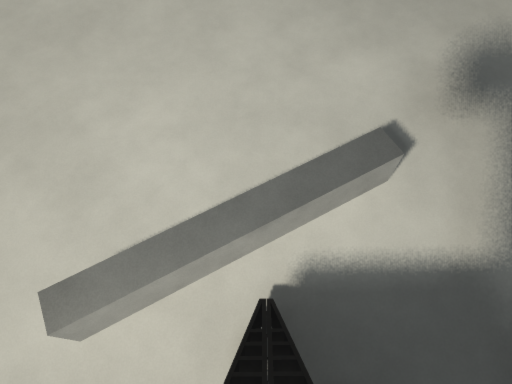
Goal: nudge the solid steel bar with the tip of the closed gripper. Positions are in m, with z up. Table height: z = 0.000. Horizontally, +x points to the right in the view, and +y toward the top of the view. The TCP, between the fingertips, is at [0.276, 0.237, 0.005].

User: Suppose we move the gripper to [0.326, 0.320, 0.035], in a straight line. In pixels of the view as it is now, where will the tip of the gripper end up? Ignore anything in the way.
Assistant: [357, 137]

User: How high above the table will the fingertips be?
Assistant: 0.035 m

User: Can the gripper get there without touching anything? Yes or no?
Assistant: No

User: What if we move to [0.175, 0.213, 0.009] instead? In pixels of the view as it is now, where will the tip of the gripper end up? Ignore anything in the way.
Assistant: [50, 363]

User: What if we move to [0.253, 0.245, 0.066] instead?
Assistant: [200, 257]
